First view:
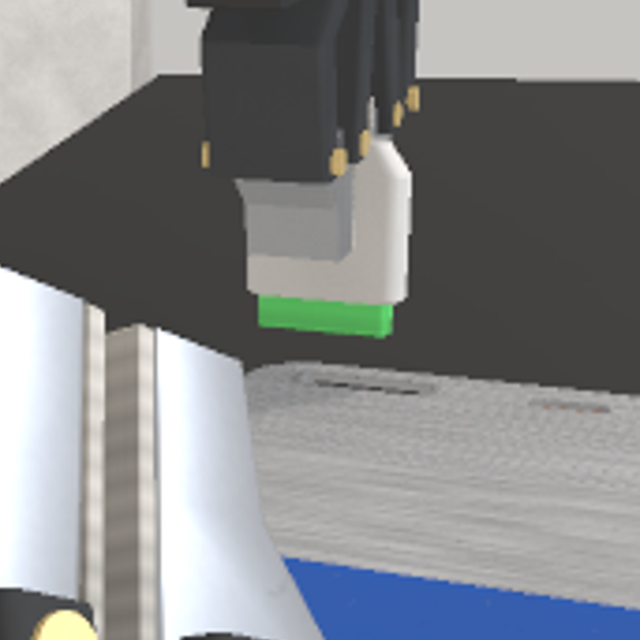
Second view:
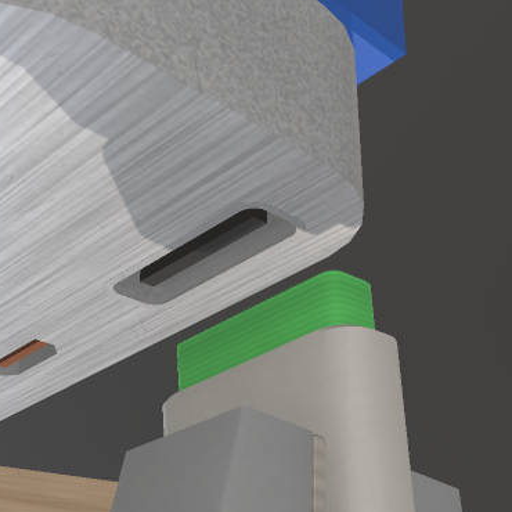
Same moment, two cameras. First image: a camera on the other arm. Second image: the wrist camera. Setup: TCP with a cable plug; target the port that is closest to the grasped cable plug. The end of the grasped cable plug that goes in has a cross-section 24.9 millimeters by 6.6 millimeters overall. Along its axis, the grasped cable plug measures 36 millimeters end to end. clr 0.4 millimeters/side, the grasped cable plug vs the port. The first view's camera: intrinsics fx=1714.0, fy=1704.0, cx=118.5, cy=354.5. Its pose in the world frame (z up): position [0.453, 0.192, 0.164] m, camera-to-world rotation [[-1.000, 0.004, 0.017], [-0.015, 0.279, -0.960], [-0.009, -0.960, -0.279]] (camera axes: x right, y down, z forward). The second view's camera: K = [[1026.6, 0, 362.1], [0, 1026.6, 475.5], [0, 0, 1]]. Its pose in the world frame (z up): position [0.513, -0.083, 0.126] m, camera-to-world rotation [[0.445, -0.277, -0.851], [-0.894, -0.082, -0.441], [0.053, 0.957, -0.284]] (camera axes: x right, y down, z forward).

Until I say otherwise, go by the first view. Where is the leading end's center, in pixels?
[324, 328]
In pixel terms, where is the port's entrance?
[365, 383]
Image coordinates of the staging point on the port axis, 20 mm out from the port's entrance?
[368, 280]
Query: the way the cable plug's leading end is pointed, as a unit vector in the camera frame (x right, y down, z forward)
[-0.01, 0.97, 0.23]
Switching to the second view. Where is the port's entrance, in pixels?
[200, 260]
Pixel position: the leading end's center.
[268, 316]
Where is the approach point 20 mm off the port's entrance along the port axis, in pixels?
[202, 426]
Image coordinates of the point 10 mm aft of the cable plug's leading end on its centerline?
[275, 405]
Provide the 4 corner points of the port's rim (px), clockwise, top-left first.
[106, 289], [252, 203], [304, 228], [157, 307]
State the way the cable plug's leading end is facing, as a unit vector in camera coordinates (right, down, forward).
[-0.09, -0.96, 0.25]
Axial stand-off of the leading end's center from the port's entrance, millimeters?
9.4 mm
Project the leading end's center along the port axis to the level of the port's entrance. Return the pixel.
[266, 237]
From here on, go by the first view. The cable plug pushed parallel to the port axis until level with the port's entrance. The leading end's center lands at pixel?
[323, 375]
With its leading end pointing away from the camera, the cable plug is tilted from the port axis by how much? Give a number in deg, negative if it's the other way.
-3.0
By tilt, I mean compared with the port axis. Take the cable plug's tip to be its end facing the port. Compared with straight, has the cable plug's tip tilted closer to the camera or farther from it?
Closer to the camera.
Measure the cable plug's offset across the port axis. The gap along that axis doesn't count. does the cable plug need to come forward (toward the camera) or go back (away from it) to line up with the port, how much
forward, 4.2 mm
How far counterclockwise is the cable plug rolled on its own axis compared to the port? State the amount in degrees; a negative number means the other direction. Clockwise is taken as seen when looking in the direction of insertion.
0.0
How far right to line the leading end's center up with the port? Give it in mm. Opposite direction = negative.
7.9
